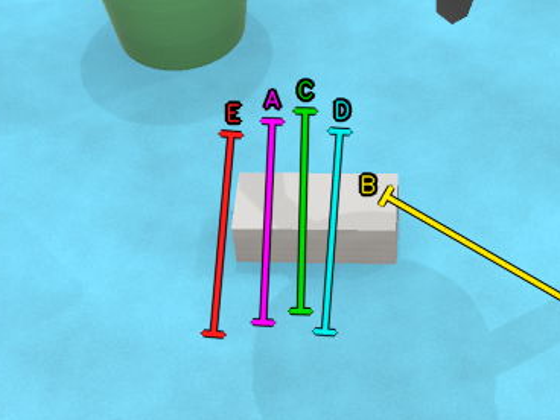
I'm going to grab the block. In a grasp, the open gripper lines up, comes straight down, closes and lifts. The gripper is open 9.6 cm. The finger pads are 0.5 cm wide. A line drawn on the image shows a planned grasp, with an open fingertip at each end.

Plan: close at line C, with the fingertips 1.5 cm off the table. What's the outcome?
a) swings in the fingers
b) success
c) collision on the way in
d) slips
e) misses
b
